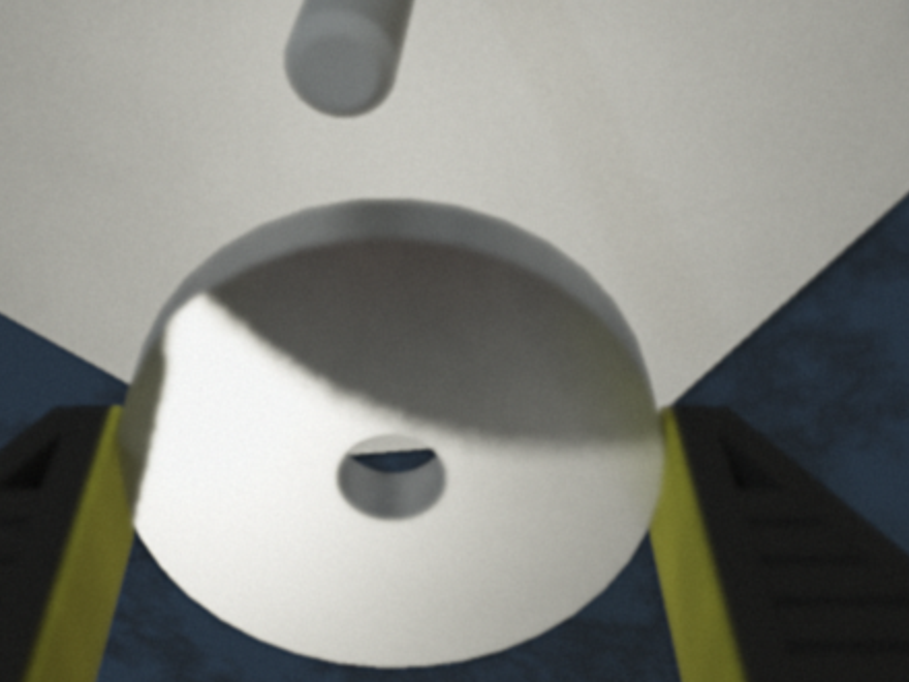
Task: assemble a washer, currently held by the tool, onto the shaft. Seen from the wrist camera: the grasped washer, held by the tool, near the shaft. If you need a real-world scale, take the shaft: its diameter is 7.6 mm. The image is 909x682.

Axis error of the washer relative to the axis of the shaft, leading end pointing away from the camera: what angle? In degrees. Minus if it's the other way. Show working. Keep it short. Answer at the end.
If it were straight, the washer would be seen about 41° from end-on
It's seen about 37° from end-on
Its rear end leans 41 - 37 = 4° nearer to the camera, so its leading end points further from the camera
Final answer: 4
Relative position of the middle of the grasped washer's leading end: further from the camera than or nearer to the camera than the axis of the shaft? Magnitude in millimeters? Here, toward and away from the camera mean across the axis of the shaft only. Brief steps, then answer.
Leading end at (392, 431), shaft at (337, 73)
Gap along the axis ≈ 3.4 mm
Pushed straight on, it lands at (397, 403)
Its miss has a component of 305.4 px further from the camera
Scale that way ≈ 11.53 px/mm
Offset = 305.4 / 11.53 = 26.5 mm
Final answer: 26.5 mm further
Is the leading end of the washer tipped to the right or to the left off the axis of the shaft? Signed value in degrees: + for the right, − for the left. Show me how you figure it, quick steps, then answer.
Leading end at (392, 431)
10 mm back along its center line: (389, 514)
If it were straight, that would be at (377, 520)
The difference has a component of 10.0 px to the right
At about 13.87 px/mm, that's 10.0 / 13.87 = 0.7 mm
Its rear end leans asin(0.7 / 10) = 4° that way, so its leading end points to the left
Final answer: -4
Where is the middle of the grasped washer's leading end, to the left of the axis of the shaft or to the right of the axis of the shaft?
right
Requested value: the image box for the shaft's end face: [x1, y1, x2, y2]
[297, 34, 378, 110]
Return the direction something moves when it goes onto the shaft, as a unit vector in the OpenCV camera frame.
[0.10, -0.66, 0.75]
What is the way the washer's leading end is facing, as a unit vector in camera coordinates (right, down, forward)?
[0.01, -0.61, 0.79]
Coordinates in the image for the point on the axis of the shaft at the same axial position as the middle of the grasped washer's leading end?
(330, 96)
